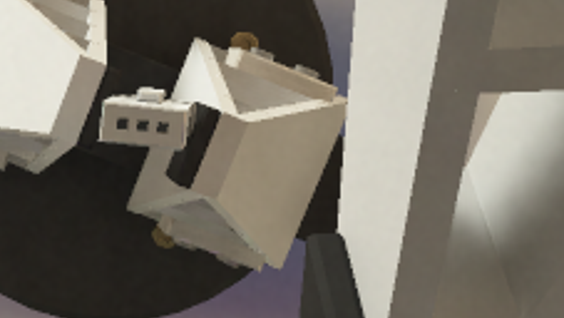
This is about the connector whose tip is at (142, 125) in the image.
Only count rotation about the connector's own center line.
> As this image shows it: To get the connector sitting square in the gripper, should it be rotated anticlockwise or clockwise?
clockwise
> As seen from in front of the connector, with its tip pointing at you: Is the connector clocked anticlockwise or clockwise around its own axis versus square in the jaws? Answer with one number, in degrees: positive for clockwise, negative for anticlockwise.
-15
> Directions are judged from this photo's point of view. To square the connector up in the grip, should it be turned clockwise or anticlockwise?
clockwise
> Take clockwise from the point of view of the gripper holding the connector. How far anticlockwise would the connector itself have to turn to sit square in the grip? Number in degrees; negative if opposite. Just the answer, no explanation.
+15
